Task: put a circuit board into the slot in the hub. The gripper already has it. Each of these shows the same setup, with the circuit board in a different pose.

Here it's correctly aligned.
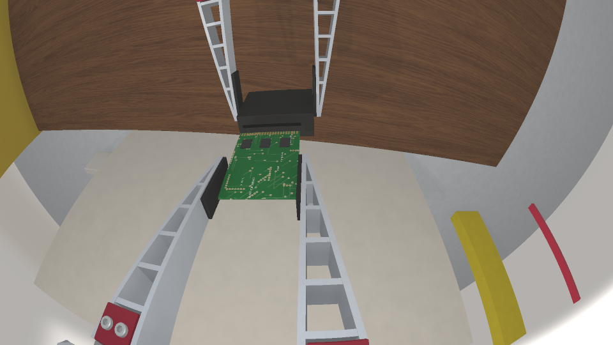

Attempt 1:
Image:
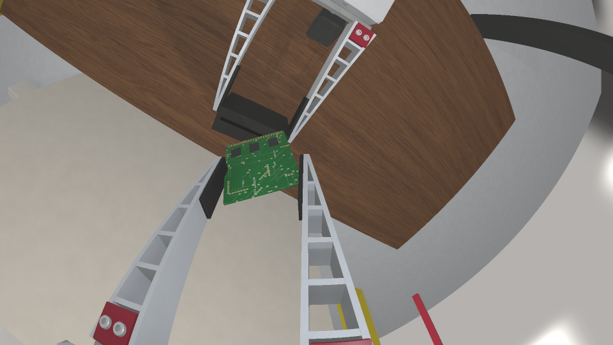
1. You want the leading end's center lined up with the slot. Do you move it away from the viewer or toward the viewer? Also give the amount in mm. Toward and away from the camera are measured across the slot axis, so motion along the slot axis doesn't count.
3 mm toward

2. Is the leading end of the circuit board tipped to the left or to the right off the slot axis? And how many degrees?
8° left

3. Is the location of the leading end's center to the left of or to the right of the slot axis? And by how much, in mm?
8 mm right
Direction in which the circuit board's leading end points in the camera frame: [-0.25, -0.59, 0.77]

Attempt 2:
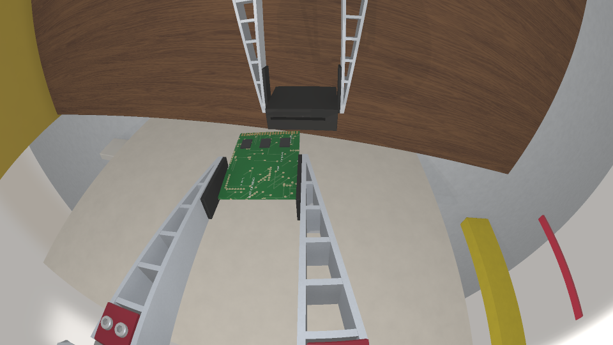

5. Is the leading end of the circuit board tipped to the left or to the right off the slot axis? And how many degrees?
4° left

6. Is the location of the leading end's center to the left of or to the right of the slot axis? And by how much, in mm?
19 mm left
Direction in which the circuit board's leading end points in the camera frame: [0.00, -0.70, 0.71]

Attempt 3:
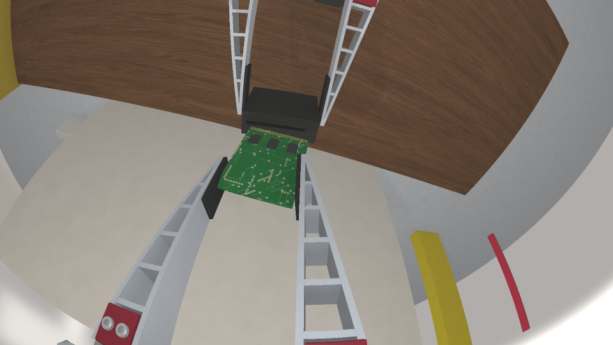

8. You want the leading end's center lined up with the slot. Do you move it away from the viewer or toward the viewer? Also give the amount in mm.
0 mm

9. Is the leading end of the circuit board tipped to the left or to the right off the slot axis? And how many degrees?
9° right

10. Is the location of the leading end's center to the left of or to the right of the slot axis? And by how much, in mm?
4 mm right
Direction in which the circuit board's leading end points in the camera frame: [0.15, -0.67, 0.73]

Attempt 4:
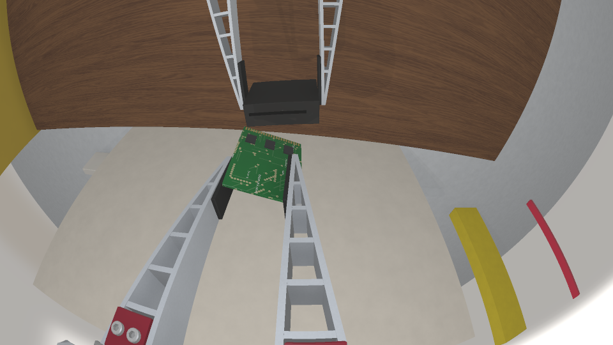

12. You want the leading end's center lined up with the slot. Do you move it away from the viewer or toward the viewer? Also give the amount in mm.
10 mm toward

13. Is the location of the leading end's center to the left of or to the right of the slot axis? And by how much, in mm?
0 mm
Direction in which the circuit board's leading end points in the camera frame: [-0.03, -0.64, 0.77]

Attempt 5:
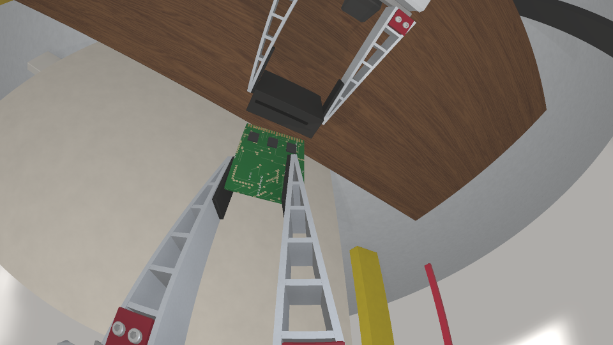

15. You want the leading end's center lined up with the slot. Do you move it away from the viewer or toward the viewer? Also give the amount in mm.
7 mm toward

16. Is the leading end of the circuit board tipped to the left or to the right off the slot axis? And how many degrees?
0°

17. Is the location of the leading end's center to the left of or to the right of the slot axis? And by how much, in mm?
2 mm left
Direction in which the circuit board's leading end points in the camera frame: [0.00, -0.70, 0.71]

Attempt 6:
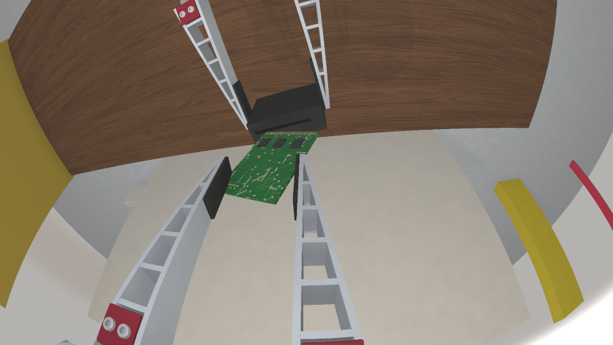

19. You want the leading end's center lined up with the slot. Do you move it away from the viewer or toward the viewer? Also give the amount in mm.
4 mm away

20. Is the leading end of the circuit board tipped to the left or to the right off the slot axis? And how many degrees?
22° right

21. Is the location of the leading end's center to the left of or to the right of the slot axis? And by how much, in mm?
7 mm right
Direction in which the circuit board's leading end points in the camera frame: [0.39, -0.68, 0.62]

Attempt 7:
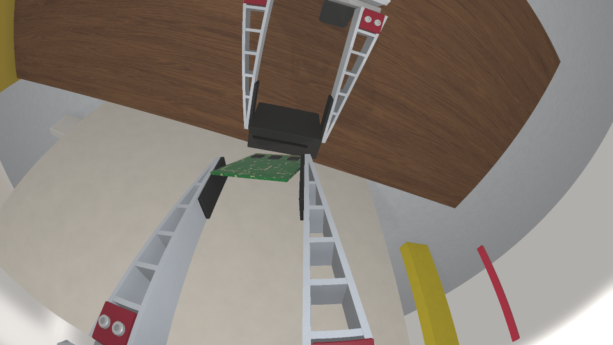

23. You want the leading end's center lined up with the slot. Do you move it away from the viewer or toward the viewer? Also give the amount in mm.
1 mm toward

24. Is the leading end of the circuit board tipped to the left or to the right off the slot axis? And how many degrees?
17° right

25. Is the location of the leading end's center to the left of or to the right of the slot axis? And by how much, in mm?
4 mm right
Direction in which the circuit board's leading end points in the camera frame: [0.21, -0.24, 0.95]
